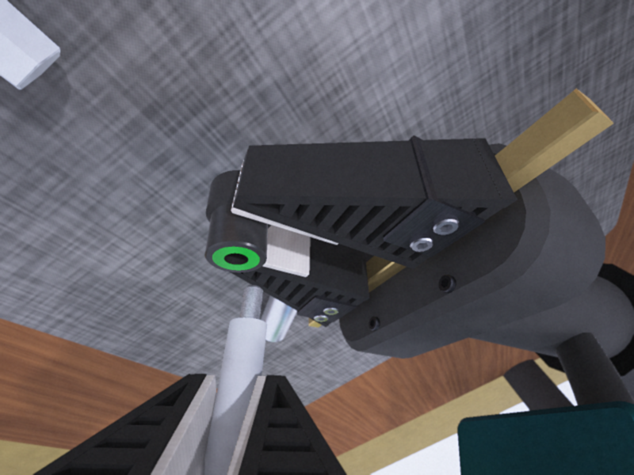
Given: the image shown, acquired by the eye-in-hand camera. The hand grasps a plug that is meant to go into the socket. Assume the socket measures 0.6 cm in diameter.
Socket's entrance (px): [236, 259]
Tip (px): [254, 287]
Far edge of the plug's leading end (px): [253, 290]
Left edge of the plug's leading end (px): [247, 287]
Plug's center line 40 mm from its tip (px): [230, 450]
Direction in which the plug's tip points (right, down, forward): [0.02, -0.83, 0.55]
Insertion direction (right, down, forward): [-0.07, -0.83, 0.55]
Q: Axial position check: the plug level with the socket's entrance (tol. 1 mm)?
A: Yes
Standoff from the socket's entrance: 0 mm
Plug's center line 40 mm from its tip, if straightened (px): [245, 450]
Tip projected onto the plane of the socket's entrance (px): [254, 287]
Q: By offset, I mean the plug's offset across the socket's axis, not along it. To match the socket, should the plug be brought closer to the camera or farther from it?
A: Closer
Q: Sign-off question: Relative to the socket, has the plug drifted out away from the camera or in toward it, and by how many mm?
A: Out away from the camera, 16 mm
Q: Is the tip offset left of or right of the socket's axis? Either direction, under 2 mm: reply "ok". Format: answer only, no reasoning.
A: Right
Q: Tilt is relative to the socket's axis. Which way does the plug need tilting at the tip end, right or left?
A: Left
